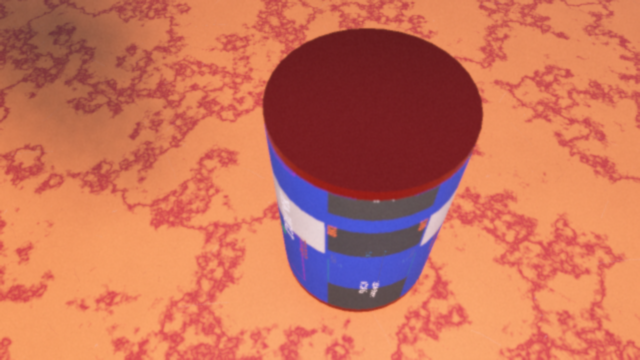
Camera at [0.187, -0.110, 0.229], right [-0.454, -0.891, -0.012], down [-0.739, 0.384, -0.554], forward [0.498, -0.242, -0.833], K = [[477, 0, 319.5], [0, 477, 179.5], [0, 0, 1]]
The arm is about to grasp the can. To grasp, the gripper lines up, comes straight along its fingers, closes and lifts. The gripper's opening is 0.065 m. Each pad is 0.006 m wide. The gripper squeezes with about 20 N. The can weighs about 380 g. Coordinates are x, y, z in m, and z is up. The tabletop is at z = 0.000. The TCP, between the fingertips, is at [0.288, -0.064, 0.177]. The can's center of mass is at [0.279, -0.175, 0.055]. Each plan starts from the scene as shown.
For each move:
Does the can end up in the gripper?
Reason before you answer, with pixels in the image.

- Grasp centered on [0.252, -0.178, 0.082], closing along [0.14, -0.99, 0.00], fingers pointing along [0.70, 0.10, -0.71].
Open fingertips: [339, 248] and [476, 157]
Their height above the table: 0.082 m
Way in: clear.
The fingers overlap it by 0.016 m from their tips.
They only catch its edge, so the first finger pushes it aside.
Answer: No.

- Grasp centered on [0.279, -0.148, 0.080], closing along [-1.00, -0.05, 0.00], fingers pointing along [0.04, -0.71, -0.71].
Open fingertips: [266, 122] and [350, 247]
Their height above the table: 0.080 m
Way in: clear.
The fingers overlap it by 0.017 m from their tips.
They only catch its edge, so the first finger pushes it aside.
Answer: No.
